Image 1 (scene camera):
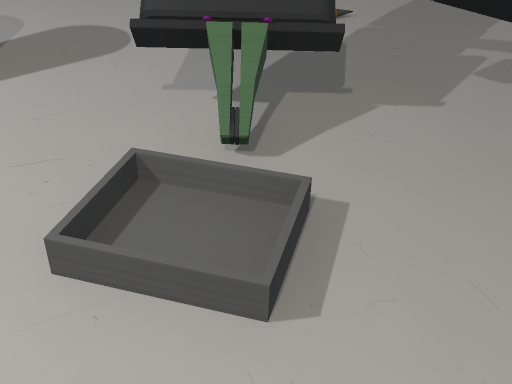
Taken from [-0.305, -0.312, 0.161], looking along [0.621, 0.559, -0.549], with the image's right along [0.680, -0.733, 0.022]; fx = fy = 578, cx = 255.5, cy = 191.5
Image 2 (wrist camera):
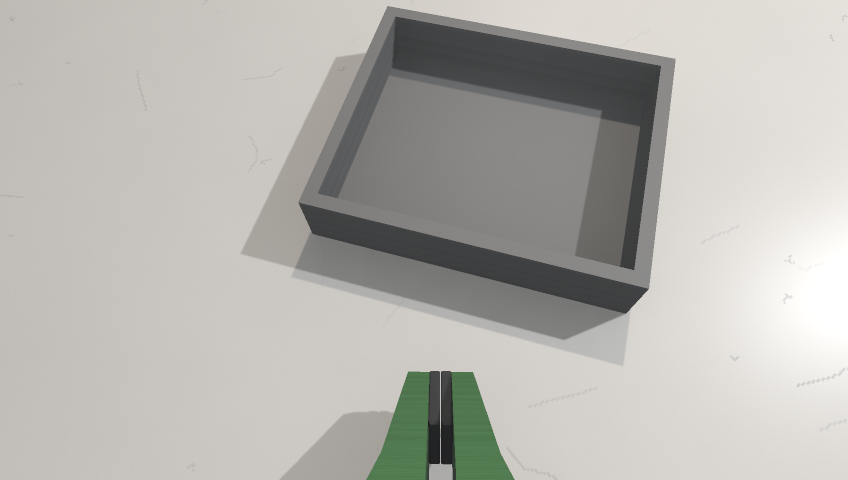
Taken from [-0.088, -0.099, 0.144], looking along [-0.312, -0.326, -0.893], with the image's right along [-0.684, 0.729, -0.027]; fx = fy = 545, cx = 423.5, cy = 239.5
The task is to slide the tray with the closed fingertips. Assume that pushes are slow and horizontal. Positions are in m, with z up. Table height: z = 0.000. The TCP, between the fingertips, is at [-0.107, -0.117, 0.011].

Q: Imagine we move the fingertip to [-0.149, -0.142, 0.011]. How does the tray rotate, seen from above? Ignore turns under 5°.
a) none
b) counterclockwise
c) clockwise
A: a

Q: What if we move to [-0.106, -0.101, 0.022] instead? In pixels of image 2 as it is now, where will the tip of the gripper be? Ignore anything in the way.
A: [491, 434]
